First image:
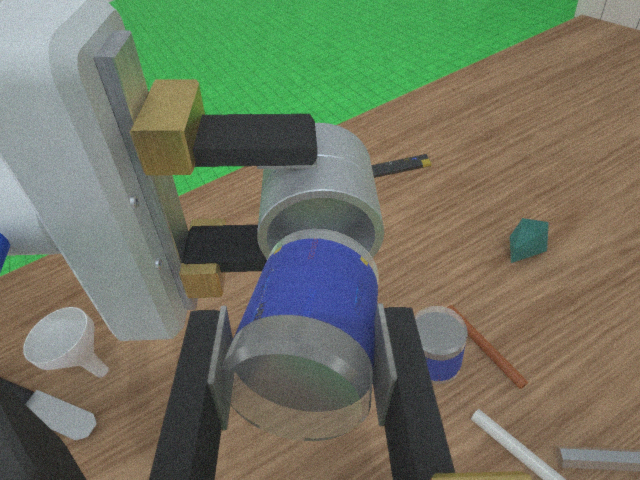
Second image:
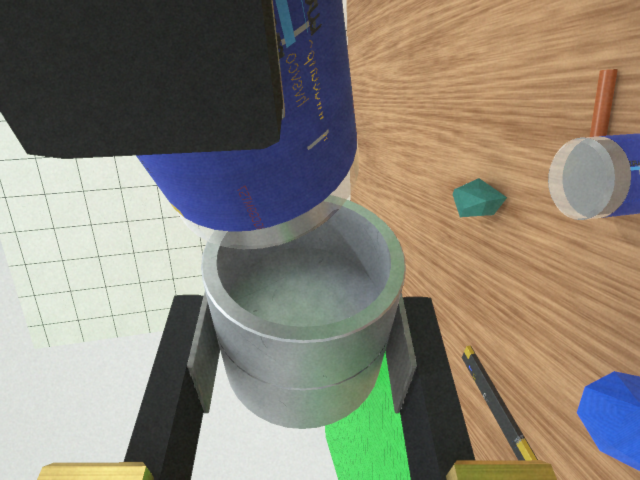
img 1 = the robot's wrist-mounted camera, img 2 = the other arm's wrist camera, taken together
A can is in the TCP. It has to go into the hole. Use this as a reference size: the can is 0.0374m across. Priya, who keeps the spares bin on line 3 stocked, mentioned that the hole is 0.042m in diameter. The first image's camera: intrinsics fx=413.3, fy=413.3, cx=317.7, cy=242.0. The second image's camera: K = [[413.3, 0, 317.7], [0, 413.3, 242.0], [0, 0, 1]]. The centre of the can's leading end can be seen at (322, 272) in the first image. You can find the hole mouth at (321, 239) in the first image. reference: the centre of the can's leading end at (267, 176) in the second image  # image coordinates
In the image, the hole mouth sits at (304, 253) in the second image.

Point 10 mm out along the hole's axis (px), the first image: (322, 258)

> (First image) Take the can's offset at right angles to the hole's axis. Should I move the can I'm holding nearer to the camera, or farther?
I should move it farther.

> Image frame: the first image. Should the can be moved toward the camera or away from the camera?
away from the camera

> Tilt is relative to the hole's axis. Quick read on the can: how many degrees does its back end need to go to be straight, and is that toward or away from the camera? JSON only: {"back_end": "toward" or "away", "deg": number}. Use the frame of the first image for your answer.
{"back_end": "away", "deg": 12.1}

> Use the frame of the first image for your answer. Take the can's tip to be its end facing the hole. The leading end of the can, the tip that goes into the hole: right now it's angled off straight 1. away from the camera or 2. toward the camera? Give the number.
1
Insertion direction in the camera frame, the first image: [-0.03, -0.72, 0.69]
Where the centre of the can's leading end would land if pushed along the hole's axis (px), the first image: (320, 225)

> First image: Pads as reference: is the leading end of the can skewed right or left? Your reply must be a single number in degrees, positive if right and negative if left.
11.1
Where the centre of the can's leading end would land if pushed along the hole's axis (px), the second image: (272, 254)
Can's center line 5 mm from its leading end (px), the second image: (261, 159)

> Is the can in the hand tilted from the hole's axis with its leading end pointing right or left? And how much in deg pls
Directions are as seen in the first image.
Right, 10.4°

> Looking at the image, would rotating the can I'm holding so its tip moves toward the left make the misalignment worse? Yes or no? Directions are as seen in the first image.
No
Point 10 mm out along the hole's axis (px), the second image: (304, 222)
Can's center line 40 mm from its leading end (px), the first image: (299, 368)
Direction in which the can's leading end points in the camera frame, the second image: [0.16, 0.55, 0.82]

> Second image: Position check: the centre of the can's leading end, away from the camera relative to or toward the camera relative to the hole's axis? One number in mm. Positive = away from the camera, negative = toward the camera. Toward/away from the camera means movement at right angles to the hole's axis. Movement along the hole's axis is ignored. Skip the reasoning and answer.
0
